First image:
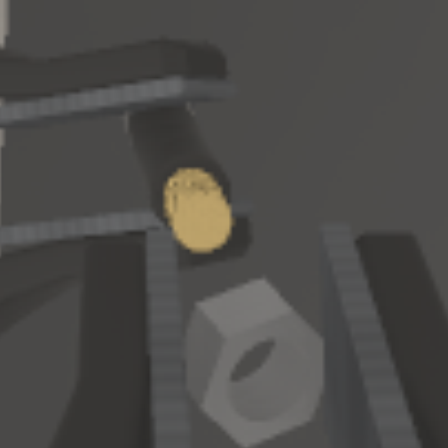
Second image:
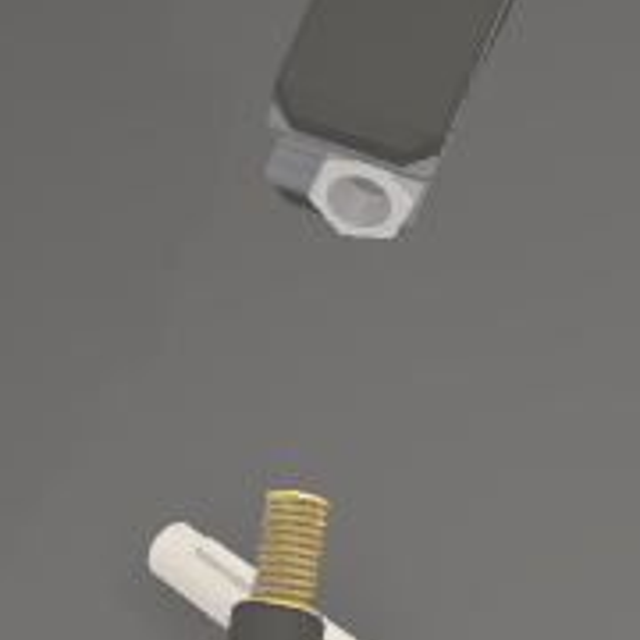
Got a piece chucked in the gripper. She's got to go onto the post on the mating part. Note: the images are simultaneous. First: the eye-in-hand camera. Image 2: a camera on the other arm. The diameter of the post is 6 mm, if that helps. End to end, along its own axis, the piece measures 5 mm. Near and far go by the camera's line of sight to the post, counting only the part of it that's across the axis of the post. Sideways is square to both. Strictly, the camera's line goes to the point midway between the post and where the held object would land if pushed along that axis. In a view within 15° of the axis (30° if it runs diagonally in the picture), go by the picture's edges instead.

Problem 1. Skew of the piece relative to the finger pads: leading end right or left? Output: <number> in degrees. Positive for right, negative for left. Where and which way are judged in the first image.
-23

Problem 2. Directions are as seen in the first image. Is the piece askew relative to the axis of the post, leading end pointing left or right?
left

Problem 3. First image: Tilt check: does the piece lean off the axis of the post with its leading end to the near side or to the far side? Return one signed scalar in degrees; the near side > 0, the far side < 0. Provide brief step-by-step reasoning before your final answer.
Leading end at (236, 342)
10 mm back along its center line: (303, 419)
If it were straight, that would be at (256, 392)
The difference has a component of 47.4 px to the far side
At about 14.46 px/mm, that's 47.4 / 14.46 = 3.3 mm
Its rear end leans asin(3.3 / 10) = 19° that way, so its leading end points to the near side
Answer: 19
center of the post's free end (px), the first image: (202, 222)
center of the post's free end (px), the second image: (298, 498)
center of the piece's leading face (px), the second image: (358, 202)
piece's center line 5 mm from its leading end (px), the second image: (375, 170)
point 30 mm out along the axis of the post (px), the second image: (346, 208)
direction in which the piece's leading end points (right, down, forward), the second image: [-0.46, 0.73, -0.50]
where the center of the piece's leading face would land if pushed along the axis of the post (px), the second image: (310, 498)
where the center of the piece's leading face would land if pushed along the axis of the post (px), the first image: (194, 233)
